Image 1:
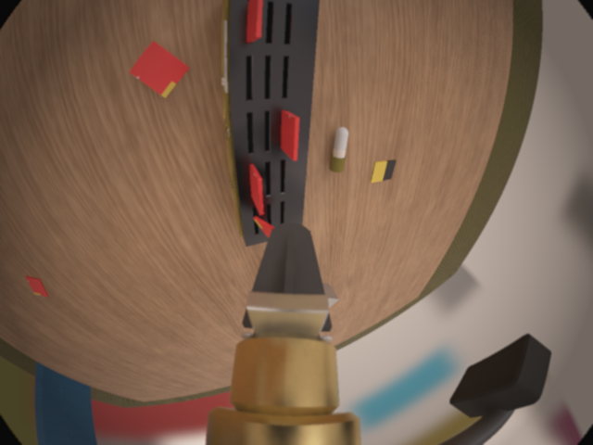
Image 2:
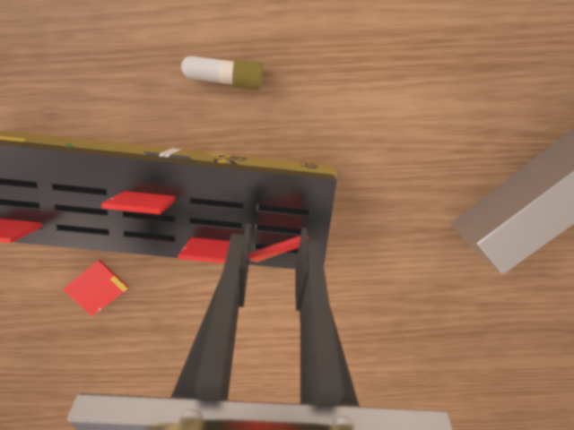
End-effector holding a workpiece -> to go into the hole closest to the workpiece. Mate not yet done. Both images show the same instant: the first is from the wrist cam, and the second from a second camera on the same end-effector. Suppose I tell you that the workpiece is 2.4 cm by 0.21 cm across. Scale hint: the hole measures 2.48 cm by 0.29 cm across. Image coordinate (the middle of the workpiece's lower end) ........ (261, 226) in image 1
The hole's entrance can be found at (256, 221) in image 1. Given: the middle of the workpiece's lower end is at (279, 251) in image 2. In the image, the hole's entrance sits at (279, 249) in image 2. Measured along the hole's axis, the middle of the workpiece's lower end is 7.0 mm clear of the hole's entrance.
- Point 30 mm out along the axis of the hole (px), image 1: (268, 250)
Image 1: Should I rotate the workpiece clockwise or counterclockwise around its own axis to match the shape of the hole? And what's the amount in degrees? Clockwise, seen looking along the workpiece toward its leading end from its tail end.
Clockwise, 25 degrees
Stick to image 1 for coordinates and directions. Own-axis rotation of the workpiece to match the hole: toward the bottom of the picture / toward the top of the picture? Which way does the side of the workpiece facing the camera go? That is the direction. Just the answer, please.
Up
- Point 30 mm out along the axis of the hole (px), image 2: (277, 278)
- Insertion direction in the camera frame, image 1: [-0.40, -0.60, 0.69]
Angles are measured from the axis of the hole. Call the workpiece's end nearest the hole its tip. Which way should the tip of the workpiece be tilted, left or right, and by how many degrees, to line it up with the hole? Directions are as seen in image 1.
Right, 27 degrees
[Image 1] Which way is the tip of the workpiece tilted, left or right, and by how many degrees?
Left, 27 degrees
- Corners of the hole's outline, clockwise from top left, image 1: (252, 207), (256, 206), (259, 233), (255, 234)
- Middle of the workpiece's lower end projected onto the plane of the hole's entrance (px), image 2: (279, 245)
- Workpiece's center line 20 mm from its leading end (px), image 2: (278, 248)
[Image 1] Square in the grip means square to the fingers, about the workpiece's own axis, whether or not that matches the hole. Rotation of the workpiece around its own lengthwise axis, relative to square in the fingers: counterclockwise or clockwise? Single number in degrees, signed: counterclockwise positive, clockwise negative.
23
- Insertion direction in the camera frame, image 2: [0.00, -0.31, 0.95]
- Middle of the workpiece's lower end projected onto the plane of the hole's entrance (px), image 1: (258, 220)
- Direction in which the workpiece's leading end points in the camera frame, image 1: [-0.77, -0.40, 0.49]
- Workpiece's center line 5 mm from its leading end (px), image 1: (266, 229)
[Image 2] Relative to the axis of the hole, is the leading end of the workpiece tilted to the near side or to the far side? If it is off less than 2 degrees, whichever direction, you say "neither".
Far side
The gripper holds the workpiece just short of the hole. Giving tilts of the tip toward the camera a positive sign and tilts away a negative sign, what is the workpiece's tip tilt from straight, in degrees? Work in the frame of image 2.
-27°
